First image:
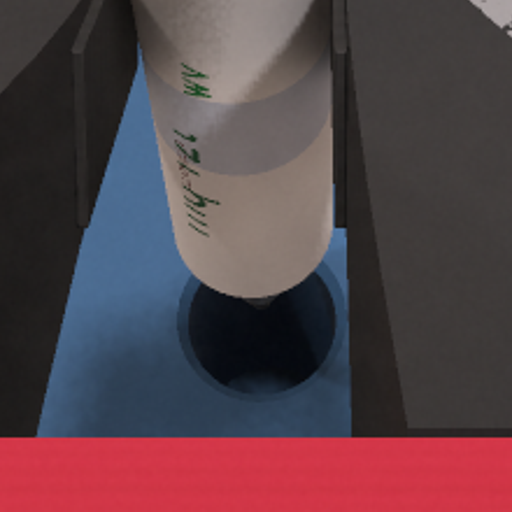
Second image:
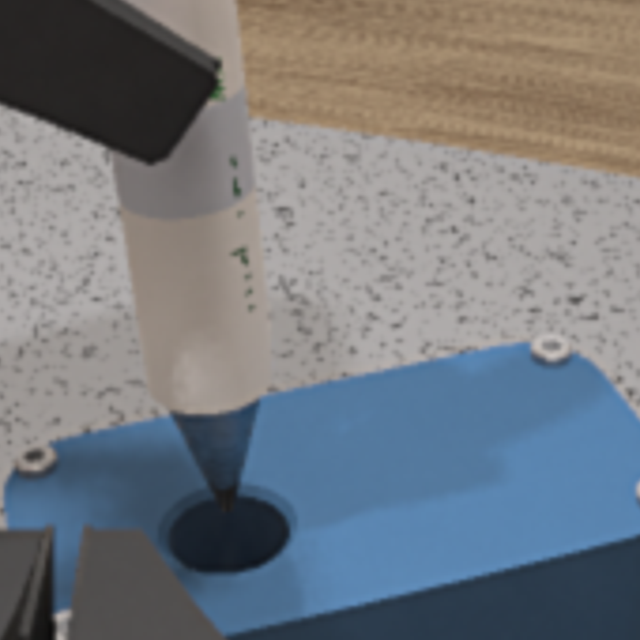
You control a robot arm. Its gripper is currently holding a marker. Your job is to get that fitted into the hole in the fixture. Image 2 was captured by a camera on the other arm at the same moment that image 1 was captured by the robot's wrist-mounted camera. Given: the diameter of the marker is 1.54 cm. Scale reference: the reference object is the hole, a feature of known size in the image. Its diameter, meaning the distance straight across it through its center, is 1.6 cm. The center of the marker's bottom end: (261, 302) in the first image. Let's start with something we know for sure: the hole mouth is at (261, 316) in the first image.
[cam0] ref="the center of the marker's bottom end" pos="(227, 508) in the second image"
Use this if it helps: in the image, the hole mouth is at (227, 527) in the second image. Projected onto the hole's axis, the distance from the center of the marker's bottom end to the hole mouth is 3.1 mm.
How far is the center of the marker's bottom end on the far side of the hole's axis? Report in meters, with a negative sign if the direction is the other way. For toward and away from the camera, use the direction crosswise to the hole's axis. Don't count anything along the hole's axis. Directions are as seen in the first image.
0.0003
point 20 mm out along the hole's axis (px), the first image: (256, 238)
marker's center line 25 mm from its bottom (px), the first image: (251, 198)
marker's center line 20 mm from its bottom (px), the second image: (211, 378)
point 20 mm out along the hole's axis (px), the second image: (211, 401)
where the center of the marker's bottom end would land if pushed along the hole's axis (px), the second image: (229, 527)
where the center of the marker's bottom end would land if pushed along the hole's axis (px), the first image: (261, 314)
